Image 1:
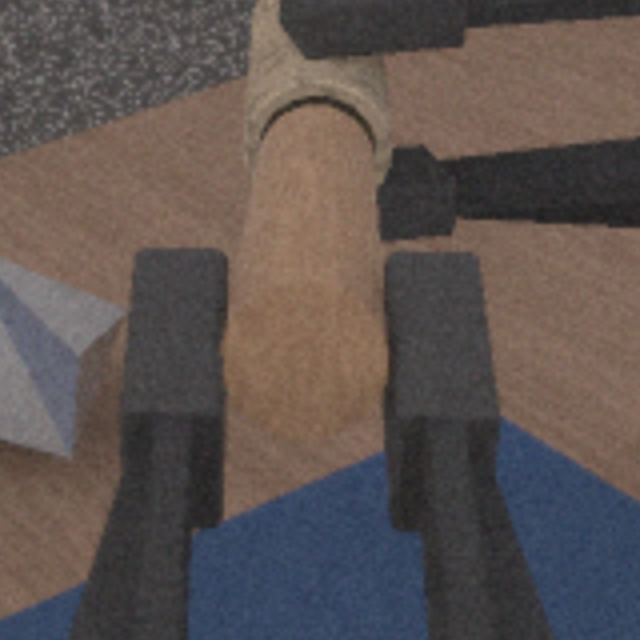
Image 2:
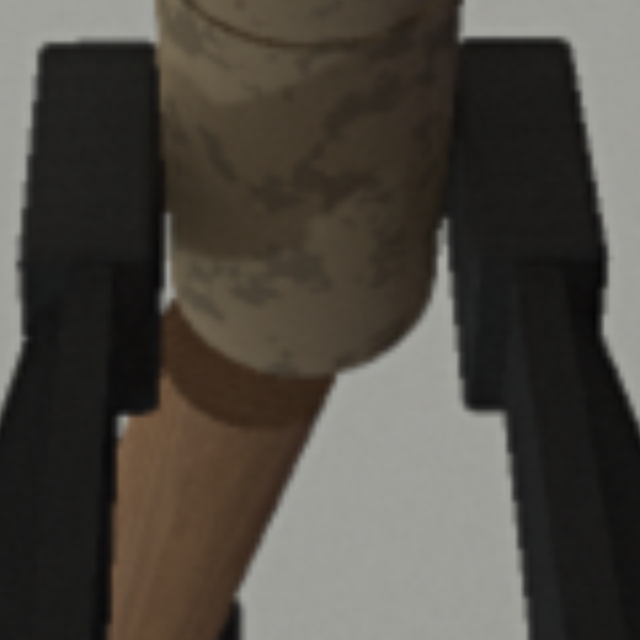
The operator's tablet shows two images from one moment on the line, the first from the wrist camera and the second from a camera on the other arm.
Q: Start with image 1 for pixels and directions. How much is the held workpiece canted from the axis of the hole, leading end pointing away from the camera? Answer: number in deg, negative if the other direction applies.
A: 12
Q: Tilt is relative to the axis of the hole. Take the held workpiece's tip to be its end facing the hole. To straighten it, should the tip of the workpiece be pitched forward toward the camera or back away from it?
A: The tip should be pitched forward toward the camera.
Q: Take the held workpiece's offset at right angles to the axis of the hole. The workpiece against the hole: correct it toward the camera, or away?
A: away
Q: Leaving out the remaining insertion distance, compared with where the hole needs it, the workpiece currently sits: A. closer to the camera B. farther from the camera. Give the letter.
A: A
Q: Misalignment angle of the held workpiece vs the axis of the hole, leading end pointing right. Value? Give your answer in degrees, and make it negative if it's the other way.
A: 1
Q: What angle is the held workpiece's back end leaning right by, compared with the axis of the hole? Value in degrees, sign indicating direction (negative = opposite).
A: -1
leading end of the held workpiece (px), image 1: (315, 161)
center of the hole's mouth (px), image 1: (317, 150)
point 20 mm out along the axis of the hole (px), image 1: (317, 228)
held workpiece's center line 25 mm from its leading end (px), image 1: (312, 219)
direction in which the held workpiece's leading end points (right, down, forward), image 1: [0.08, -0.25, 0.96]
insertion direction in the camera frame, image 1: [0.06, -0.44, 0.90]
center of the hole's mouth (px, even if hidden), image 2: (303, 263)
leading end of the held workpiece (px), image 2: (249, 346)
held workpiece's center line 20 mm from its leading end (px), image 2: (196, 480)
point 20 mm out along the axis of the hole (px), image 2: (299, 418)
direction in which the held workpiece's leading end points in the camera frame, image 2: [0.18, -0.60, -0.78]
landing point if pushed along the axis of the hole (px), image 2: (248, 260)
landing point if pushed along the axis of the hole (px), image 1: (315, 122)
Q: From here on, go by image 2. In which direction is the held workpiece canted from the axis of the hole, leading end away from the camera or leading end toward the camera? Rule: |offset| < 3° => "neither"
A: neither
